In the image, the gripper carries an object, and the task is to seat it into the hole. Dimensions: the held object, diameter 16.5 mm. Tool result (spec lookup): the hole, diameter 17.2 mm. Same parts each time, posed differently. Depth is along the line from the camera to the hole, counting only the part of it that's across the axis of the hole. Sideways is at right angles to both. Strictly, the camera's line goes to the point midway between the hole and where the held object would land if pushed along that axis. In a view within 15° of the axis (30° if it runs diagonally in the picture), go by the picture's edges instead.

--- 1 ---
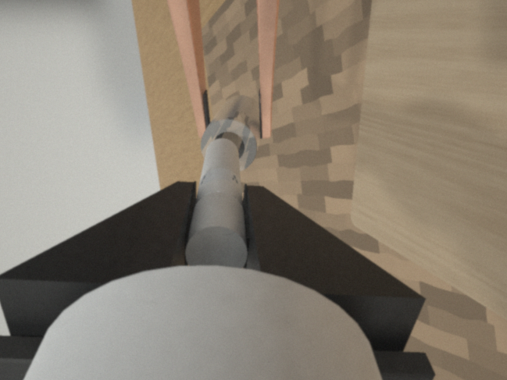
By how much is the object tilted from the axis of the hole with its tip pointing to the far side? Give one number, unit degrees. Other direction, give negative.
7
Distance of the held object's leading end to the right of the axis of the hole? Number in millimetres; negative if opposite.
-1.7
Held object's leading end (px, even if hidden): (222, 153)
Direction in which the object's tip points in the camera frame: [-0.02, -0.33, 0.94]
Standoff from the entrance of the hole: 11.5 mm

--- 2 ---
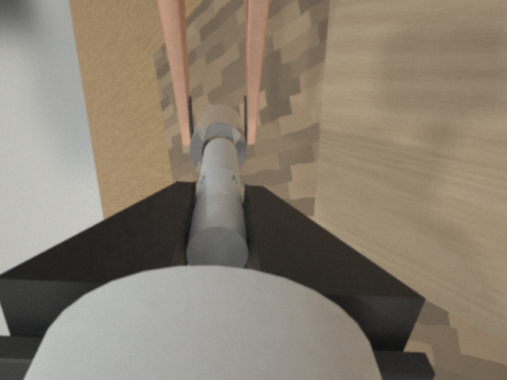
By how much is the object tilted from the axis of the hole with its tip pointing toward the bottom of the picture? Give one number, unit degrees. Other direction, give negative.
0
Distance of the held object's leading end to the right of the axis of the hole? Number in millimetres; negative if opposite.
1.6
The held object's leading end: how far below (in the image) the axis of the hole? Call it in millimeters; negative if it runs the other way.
-1.1
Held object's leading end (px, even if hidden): (220, 153)
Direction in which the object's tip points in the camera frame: [-0.03, -0.34, 0.94]
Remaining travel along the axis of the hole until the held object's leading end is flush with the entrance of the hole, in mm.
Can't tell exactly when looking along the axis: roughly 1 to 24 mm. A look from the side would settle it.

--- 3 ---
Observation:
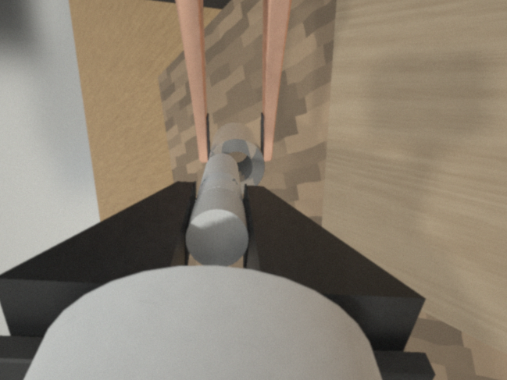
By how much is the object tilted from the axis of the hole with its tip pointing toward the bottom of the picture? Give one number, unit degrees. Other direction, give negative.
4
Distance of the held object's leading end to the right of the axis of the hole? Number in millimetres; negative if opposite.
-7.7
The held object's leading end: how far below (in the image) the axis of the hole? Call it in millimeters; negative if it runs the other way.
-1.1
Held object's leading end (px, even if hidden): (221, 169)
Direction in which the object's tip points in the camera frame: [-0.03, -0.22, 0.97]
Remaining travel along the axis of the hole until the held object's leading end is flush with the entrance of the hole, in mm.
Can't tell exactly when looking along the axis: roughly 0 to 23 mm. A look from the side would settle it.
